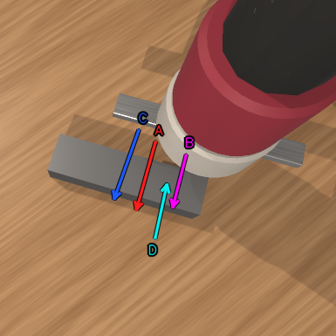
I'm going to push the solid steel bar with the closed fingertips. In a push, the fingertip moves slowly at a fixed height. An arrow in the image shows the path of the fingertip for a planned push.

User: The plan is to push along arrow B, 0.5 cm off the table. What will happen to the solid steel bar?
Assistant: It slides, and turns clockwise by about 25° (seen from above).
